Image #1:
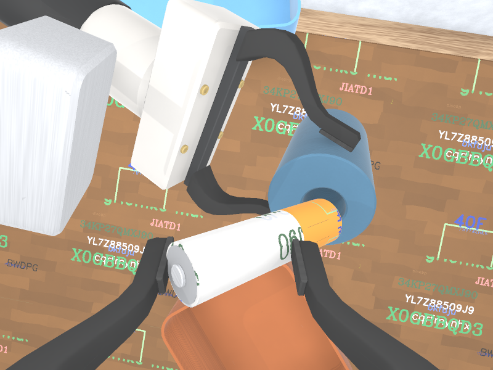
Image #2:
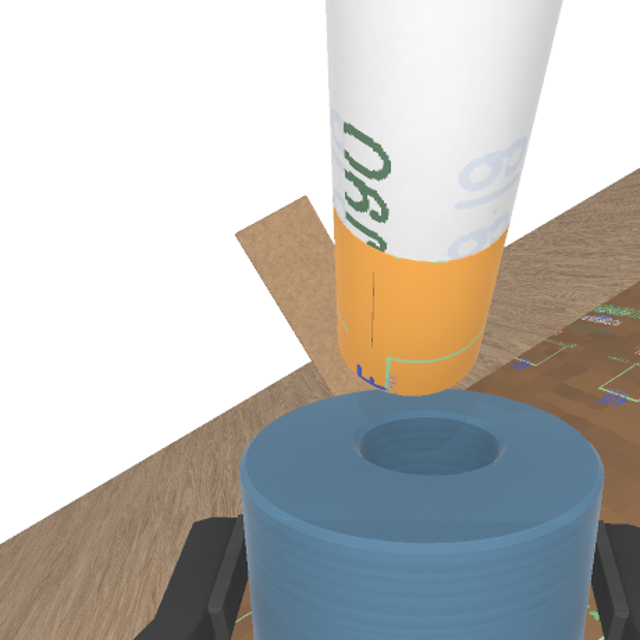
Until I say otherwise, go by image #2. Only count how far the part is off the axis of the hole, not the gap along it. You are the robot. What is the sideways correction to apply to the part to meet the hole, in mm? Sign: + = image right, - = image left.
+3.0 mm
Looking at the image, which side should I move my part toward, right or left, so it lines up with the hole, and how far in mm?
Right, 3.0 mm
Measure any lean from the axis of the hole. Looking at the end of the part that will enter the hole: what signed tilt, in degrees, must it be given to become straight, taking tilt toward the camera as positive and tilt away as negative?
35°
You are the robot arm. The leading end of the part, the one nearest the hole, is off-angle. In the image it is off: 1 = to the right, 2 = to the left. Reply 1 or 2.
2
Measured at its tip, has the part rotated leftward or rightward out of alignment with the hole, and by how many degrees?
Leftward, 4°
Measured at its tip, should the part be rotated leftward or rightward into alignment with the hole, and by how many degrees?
Rightward, 4°
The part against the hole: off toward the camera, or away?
toward the camera
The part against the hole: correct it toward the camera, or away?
away
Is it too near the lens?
Yes
